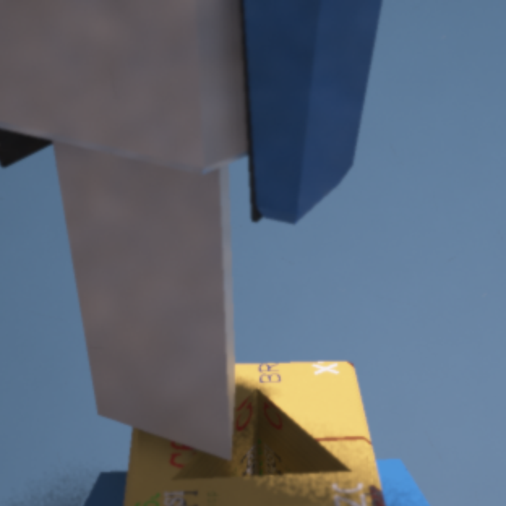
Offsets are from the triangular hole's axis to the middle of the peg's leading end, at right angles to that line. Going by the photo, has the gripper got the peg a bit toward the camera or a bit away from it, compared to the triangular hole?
A bit away from the camera, 6.3 mm.

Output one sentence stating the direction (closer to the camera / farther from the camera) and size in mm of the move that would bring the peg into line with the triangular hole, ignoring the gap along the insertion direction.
Move it 6.3 mm closer to the camera.

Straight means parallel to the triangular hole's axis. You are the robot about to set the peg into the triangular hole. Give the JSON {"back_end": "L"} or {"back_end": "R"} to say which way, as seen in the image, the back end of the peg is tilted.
{"back_end": "R"}

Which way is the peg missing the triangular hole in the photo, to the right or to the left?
It's missing it to the left.

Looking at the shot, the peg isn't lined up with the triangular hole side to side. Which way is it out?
Left

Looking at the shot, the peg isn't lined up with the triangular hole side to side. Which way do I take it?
Right

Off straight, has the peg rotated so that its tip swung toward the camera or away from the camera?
Toward the camera

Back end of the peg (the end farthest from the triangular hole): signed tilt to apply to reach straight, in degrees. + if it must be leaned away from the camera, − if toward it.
-4°

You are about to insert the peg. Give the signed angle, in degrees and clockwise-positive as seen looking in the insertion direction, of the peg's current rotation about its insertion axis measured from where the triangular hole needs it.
+33°
